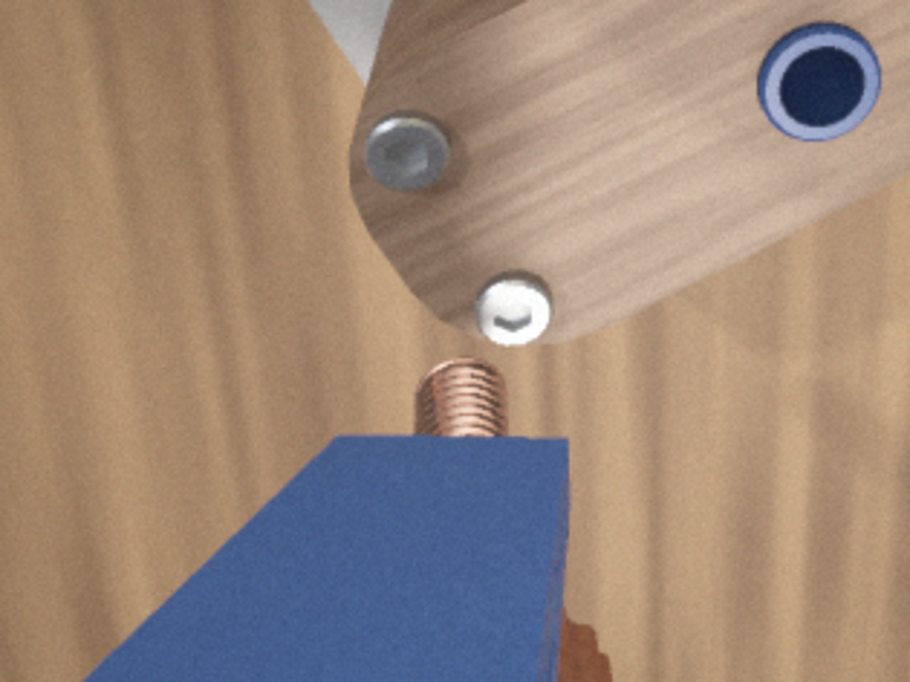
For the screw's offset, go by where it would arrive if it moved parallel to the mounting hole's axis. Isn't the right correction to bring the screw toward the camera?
Yes
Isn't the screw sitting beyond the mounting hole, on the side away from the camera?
Yes
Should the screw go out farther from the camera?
No
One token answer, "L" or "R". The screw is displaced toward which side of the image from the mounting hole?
L
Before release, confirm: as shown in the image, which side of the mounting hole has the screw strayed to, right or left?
Left
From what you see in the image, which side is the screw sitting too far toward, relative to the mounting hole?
The left
